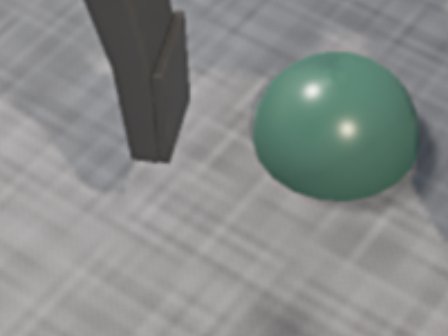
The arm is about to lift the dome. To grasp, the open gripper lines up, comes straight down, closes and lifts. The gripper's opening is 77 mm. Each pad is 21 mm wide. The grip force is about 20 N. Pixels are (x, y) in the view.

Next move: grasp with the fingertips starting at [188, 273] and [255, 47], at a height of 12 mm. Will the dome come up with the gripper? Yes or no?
No
